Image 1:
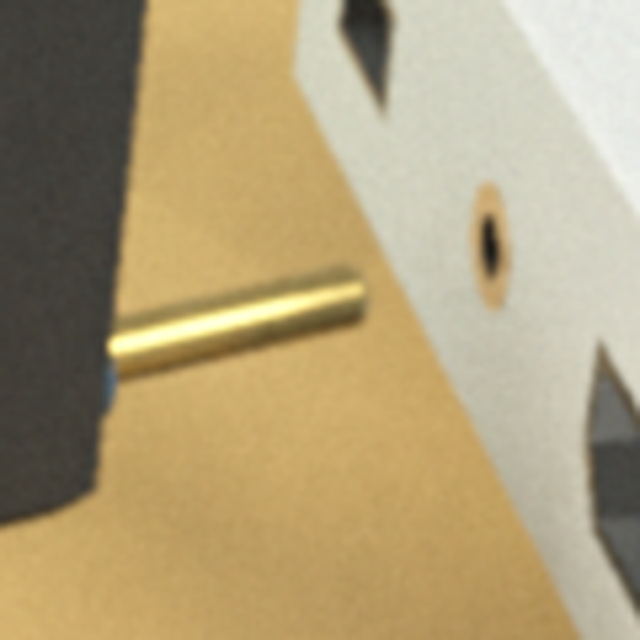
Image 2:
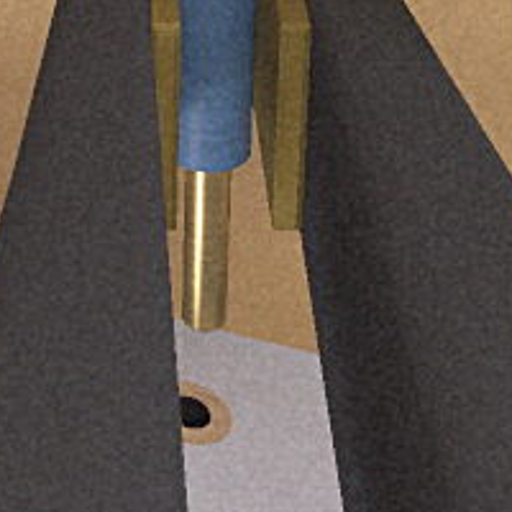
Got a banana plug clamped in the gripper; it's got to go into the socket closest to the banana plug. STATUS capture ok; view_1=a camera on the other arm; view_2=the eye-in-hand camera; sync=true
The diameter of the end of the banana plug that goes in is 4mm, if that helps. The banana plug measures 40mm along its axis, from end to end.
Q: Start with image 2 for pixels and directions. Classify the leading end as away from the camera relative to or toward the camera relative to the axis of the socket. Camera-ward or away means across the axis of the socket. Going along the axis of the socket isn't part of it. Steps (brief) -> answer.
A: Image 2: leading end at (204, 322), socket at (188, 412)
Image 1: leading end at (359, 293), socket at (490, 246)
Let g be the gap along the axis, d the offset away from image 2's camera, and s the offset to the right in image 2
s ≈ -1.1 mm
In image 2 it looks 7.8 mm out along the axis: 0.77 g + 0.64 d = 7.8
In image 1 it looks 2.3 mm across the axis (down is positive): 0.75 d - 0.66 s = 2.3
Solving: g = 8.4 mm, d = 2.1 mm
So: away
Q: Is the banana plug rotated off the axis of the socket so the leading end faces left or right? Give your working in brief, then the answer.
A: Leading end at (204, 322)
30 mm back along its center line: (212, 26)
If it were straight, that would be at (293, 43)
The difference has a component of 82.6 px left
At about 12.03 px/mm, that's 82.6 / 12.03 = 6.9 mm
Its tail end leans asin(6.9 / 30) = 13° that way, so its leading end points right
So: right
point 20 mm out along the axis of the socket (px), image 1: (172, 266)
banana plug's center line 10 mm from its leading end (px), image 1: (212, 328)
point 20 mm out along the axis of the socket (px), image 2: (245, 236)
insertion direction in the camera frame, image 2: [-0.22, 0.88, 0.41]
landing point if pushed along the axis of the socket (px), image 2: (181, 393)
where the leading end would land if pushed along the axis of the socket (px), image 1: (490, 284)
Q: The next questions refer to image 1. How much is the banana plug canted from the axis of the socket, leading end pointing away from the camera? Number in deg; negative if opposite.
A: 10
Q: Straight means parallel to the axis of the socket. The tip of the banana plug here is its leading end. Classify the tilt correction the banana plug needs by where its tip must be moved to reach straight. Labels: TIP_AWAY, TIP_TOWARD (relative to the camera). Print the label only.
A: TIP_TOWARD
